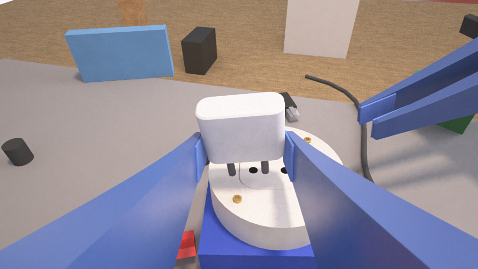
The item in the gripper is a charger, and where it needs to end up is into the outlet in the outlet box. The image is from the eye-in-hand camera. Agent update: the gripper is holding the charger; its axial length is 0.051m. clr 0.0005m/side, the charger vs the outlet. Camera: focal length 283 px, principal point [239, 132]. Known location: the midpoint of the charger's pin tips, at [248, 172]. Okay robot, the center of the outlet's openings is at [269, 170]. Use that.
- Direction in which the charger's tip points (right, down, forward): [0.11, 0.71, 0.70]
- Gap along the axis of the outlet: 4.1 mm
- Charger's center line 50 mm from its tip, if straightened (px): [249, 99]
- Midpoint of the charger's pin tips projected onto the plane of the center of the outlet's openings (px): [248, 177]

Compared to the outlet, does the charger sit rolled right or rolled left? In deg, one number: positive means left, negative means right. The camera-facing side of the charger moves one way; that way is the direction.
-1

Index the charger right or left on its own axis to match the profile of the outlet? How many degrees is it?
Left, 1°

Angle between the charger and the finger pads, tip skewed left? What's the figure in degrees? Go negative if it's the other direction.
-5

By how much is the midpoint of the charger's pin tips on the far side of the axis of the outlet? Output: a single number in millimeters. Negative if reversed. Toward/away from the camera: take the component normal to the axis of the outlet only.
-6.5

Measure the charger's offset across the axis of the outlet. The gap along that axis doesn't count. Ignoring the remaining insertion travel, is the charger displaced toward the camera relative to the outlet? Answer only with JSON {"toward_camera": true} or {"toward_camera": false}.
{"toward_camera": true}

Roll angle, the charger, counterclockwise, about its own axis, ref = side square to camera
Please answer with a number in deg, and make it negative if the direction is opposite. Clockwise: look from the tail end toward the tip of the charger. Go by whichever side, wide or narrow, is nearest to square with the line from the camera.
-5

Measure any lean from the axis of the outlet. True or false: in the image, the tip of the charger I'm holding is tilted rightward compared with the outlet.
True

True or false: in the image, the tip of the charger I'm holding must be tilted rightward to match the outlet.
False

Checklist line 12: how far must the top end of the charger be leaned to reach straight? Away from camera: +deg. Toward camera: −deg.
5°

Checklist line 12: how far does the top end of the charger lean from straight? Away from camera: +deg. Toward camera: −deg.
-5°
